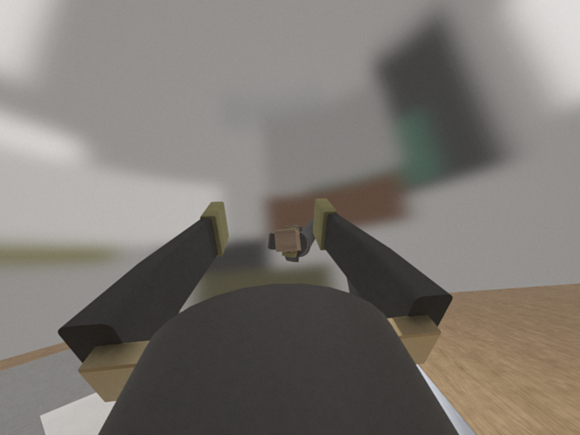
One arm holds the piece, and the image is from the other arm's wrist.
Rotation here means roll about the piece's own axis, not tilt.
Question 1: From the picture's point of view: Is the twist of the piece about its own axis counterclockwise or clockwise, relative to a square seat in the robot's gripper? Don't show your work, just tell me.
Counterclockwise

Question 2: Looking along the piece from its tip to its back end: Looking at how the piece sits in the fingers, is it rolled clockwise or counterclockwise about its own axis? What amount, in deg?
12° counterclockwise
